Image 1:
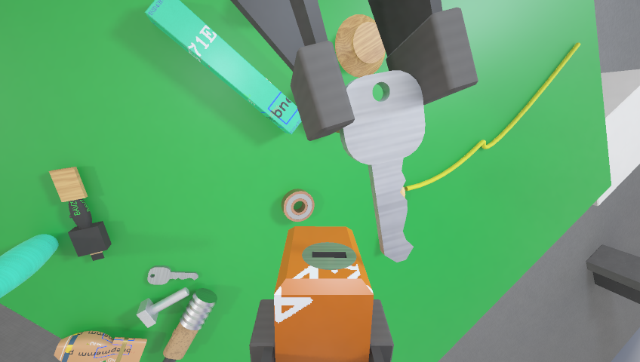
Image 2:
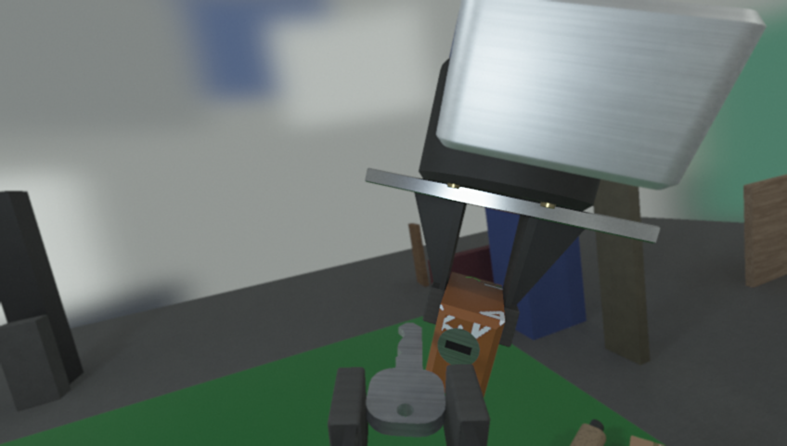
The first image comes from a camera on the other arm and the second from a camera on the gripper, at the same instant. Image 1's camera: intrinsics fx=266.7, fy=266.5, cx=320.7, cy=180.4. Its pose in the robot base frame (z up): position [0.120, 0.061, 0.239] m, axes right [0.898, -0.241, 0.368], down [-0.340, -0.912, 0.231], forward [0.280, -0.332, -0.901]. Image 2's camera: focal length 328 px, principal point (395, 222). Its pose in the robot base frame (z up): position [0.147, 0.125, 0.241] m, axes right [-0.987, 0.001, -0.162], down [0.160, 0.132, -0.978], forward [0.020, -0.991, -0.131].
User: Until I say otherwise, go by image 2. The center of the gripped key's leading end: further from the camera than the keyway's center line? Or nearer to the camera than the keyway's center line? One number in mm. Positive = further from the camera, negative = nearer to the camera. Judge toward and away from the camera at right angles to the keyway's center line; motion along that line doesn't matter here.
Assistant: -1
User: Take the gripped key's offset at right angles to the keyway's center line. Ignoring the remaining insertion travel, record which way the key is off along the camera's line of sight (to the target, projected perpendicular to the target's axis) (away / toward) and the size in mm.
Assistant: Toward, 1 mm
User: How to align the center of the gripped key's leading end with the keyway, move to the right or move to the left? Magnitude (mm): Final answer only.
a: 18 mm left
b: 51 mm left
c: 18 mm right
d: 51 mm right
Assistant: c
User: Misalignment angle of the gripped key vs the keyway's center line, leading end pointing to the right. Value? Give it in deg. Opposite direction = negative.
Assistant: -11.9
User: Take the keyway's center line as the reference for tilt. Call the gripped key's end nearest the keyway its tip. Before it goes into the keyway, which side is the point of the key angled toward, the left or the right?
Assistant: It's angled toward the left.
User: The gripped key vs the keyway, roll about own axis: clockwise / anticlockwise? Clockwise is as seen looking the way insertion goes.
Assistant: Anticlockwise
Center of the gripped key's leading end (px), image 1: (399, 258)
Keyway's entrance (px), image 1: (329, 254)
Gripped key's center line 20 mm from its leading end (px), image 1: (389, 185)
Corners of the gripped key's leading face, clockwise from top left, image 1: (392, 257), (401, 255), (405, 259), (396, 262)
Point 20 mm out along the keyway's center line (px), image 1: (331, 181)
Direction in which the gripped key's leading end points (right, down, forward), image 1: [0.19, 0.95, 0.26]
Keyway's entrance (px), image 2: (458, 347)
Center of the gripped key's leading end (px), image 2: (409, 326)
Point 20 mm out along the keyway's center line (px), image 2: (451, 384)
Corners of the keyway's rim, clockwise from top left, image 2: (446, 339), (472, 347), (470, 355), (444, 347)
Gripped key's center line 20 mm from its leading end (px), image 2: (408, 360)
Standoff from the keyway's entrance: 0 mm
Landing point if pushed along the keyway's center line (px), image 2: (410, 325)
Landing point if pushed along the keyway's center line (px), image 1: (398, 260)
